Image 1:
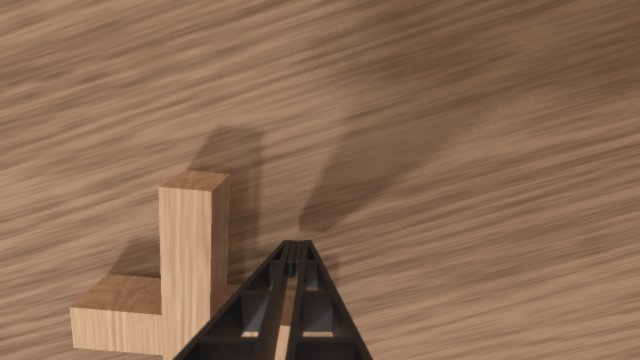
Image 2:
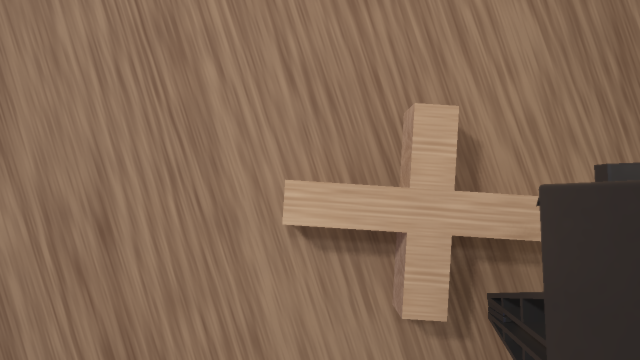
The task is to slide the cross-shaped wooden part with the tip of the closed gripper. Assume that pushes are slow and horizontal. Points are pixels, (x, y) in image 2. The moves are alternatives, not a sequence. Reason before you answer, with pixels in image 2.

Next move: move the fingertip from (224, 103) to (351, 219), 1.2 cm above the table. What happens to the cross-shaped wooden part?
Center of mass: (423, 210)
Looking along the push, its line passes 2.2 cm right of the center of mass.
Pushing on the right turns it counterclockwise.
Answer: It slides, and turns counterclockwise by about 25° (seen from above).

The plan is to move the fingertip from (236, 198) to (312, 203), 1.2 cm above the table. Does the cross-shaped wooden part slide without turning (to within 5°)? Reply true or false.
Center of mass: (423, 210)
The line of the push goes through the center of mass.
That leaves almost no lever to turn it.
Answer: true

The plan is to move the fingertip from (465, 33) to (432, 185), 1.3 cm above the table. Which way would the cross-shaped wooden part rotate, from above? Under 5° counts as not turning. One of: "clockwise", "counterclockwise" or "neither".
Center of mass: (423, 210)
Looking along the push, its line passes 0.1 cm left of the center of mass.
That leaves almost no lever to turn it.
Answer: neither

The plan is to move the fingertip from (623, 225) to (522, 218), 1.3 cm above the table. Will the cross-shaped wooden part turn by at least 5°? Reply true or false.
Center of mass: (423, 210)
Looking along the push, its line passes 0.1 cm left of the center of mass.
That leaves almost no lever to turn it.
Answer: false
